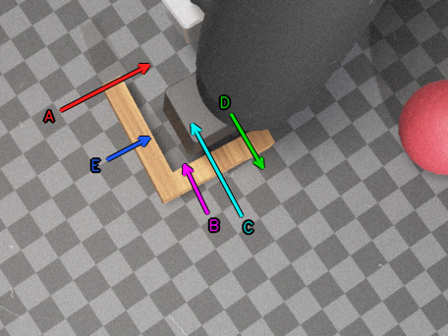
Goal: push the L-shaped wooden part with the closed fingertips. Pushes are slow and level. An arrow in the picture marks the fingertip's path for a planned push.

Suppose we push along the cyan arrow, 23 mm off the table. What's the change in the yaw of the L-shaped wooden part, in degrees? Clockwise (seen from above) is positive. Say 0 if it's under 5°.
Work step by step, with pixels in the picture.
The push goes from (241, 215) to (192, 124).
In the picture, it goes mostly up.
The center of mass is at (177, 149).
The push's line passes right of the center of mass.
Pushing up, right of the center of mass, turns it counterclockwise.
Answer: -21
